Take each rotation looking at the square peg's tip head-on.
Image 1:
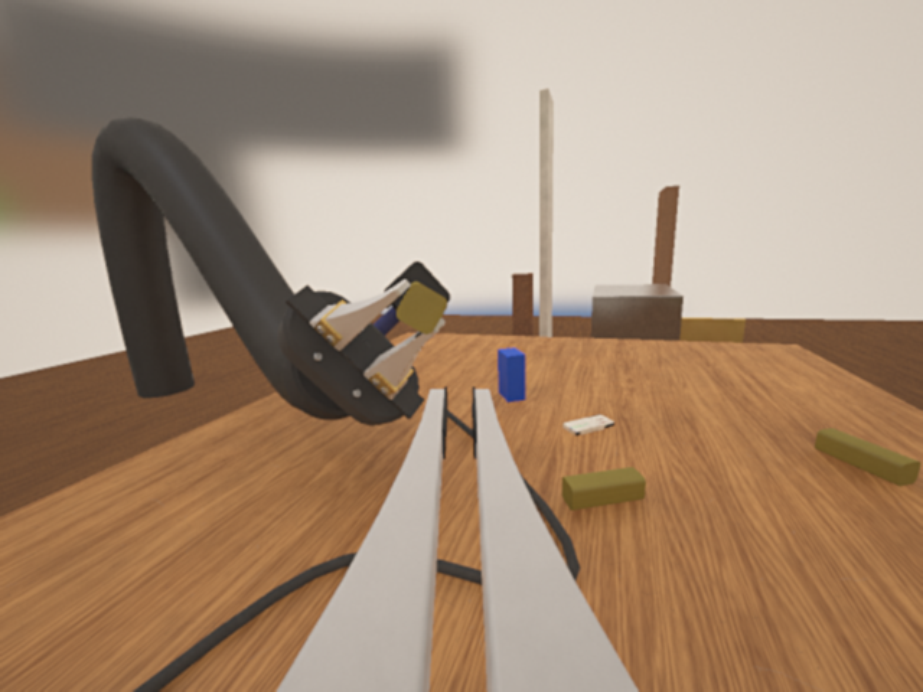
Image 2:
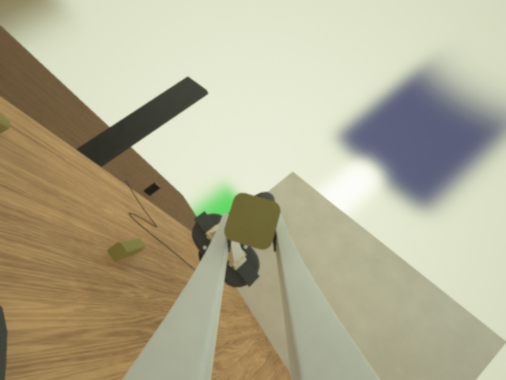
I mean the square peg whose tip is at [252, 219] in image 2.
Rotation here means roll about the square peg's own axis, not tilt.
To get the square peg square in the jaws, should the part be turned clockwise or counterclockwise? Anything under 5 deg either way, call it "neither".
clockwise
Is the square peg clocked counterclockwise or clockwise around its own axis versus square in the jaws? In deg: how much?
17 deg counterclockwise
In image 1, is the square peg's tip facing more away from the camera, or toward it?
toward
